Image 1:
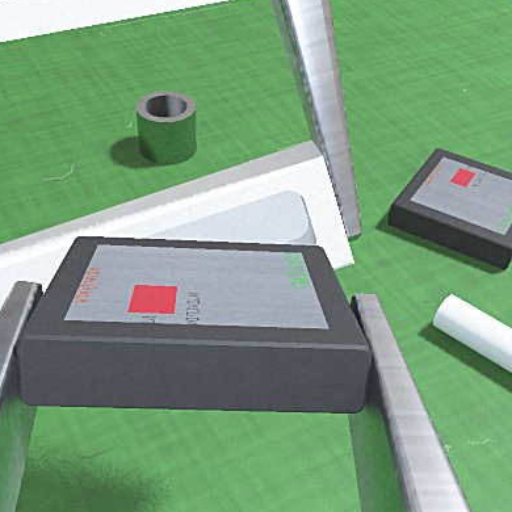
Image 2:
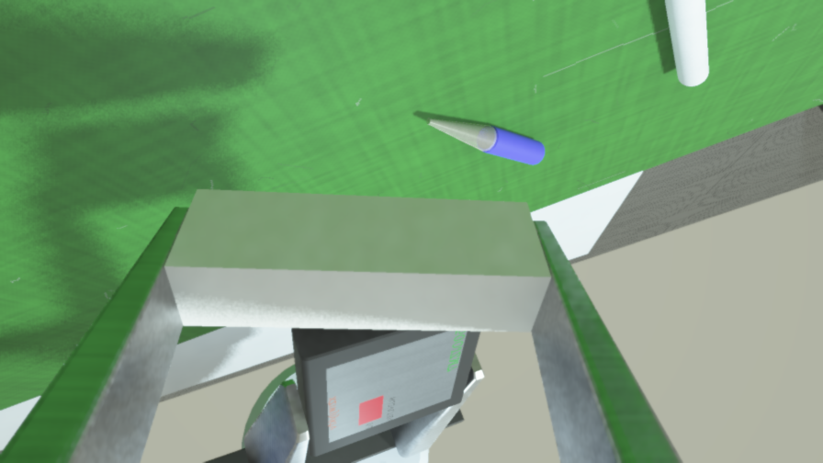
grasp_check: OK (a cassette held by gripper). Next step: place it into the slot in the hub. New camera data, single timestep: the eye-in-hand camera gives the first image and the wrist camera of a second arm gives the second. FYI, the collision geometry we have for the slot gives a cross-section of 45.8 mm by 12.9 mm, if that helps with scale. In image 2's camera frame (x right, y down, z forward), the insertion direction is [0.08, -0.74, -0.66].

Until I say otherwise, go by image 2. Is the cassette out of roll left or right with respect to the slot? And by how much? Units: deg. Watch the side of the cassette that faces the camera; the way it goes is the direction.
right, 21°

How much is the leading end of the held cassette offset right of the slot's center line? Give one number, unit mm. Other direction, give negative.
2.4

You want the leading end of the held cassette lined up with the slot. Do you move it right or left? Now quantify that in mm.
left, 2.4 mm

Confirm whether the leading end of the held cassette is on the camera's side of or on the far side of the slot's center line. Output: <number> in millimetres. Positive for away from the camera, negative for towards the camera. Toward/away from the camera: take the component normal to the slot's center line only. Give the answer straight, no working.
0.0

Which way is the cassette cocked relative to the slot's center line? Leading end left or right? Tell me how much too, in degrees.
0°

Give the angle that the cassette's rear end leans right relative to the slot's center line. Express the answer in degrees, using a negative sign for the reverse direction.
0

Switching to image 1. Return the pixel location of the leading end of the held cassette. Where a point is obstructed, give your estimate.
[200, 266]

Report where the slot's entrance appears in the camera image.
[188, 259]

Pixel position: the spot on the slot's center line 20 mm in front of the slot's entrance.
[185, 300]

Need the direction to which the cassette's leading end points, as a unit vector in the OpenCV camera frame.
[-0.06, -0.37, 0.93]

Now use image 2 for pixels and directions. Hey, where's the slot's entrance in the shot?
[384, 291]

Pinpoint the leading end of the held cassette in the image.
[394, 314]

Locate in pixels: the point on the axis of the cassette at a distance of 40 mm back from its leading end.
[384, 411]

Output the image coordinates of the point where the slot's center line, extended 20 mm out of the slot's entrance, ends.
[380, 350]

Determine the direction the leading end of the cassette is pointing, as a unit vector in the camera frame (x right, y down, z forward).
[0.08, -0.74, -0.66]

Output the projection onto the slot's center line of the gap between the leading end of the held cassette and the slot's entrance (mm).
6.8 mm

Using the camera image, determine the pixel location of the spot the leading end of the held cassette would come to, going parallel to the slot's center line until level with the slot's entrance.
[396, 292]

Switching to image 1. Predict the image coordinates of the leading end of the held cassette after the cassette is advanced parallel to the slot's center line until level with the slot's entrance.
[200, 254]

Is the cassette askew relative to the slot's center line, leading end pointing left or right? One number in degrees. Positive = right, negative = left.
0
